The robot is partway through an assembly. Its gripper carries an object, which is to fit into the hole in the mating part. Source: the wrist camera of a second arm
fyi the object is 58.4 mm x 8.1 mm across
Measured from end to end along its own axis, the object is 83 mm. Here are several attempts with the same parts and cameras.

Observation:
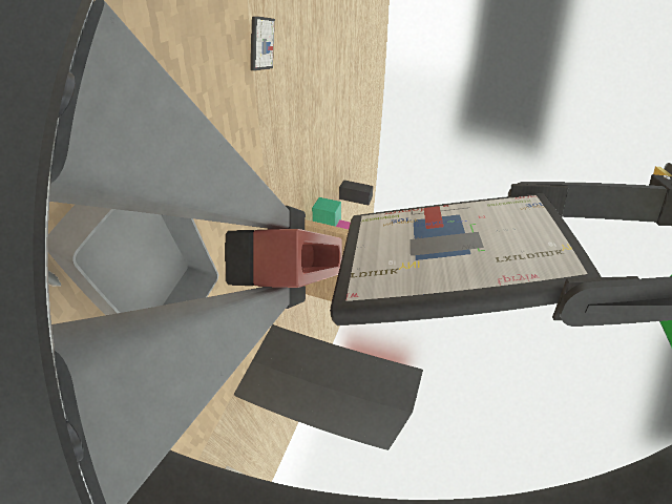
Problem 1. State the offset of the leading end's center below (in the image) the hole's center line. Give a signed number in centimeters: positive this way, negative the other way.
+0.19
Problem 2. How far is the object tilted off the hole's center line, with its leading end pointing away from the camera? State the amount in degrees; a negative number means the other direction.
+4
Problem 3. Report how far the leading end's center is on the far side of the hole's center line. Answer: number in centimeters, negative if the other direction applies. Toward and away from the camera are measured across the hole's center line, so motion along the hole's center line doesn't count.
-0.41
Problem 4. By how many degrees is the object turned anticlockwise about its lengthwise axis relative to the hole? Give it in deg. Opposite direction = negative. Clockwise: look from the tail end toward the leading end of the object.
+36
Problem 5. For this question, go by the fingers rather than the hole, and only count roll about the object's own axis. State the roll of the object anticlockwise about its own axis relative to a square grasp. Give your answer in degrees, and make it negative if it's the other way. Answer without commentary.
0

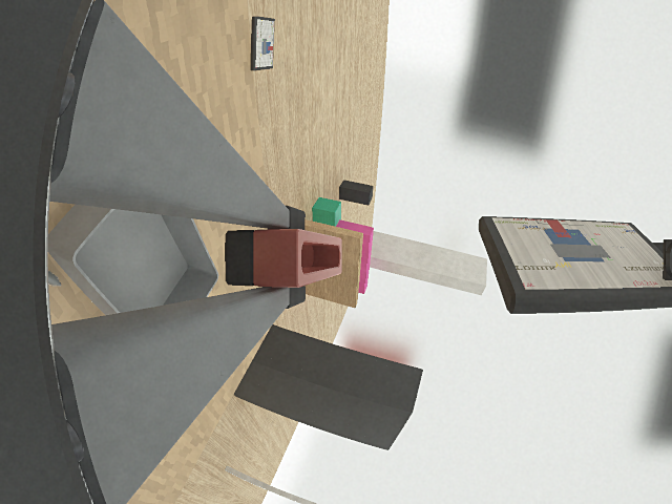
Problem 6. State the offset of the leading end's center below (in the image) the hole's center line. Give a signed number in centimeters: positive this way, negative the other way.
0.00
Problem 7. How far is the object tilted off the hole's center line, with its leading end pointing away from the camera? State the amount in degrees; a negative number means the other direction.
0
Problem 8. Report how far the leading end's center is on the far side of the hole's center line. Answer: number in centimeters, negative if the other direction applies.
0.00
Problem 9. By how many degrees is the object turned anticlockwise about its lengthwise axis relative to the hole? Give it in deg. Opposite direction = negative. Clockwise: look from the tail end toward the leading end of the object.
+31
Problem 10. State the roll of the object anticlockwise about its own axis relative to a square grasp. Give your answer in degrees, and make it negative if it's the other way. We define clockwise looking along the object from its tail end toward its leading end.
+31

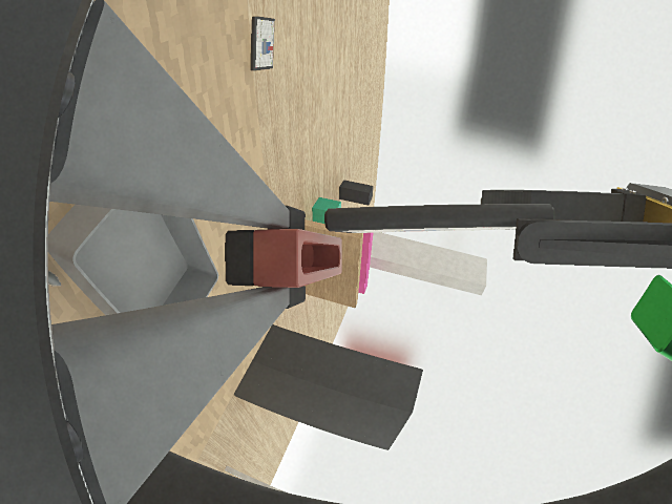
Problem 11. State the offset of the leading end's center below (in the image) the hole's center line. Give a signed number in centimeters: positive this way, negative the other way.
-1.35
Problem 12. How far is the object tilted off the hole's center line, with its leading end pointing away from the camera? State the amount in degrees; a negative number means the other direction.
0
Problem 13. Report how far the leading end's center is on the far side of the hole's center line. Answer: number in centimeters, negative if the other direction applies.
+1.95
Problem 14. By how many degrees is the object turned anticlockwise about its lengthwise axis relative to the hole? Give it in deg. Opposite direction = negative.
+2
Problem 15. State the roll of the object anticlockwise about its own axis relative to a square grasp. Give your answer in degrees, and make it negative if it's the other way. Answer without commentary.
-17
